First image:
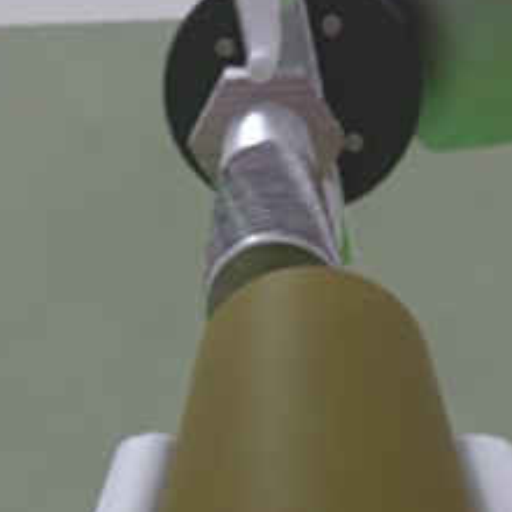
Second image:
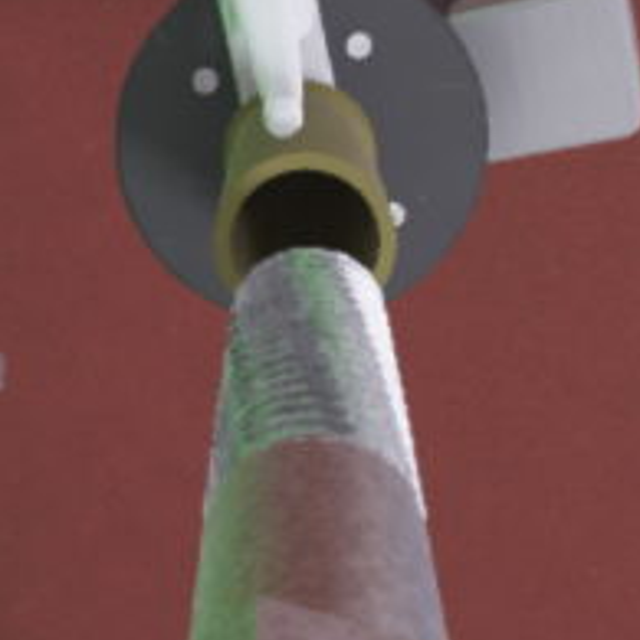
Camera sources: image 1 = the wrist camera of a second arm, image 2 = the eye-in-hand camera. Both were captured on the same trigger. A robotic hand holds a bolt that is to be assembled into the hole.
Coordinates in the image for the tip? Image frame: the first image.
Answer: (275, 306)

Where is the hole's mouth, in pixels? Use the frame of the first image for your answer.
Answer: (312, 376)

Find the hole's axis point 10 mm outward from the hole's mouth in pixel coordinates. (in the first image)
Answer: (311, 336)

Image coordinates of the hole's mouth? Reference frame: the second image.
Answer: (304, 242)

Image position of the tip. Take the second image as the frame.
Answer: (306, 318)

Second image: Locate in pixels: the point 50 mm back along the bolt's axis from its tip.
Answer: (312, 502)

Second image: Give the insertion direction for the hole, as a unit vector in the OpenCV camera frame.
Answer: [0.06, -0.31, 0.95]

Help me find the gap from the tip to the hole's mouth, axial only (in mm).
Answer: 21.2 mm

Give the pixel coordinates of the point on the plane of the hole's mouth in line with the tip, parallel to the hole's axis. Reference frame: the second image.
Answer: (304, 275)

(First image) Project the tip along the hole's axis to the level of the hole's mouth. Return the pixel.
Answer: (270, 385)

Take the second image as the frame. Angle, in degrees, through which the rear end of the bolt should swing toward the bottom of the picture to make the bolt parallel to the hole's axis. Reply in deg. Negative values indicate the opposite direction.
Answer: -2.9

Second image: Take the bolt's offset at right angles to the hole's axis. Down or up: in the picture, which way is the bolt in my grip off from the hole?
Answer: down

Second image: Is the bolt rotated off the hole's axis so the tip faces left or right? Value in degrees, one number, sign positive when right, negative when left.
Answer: 0.2

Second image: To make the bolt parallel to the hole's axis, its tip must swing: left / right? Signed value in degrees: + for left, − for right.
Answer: 0.2
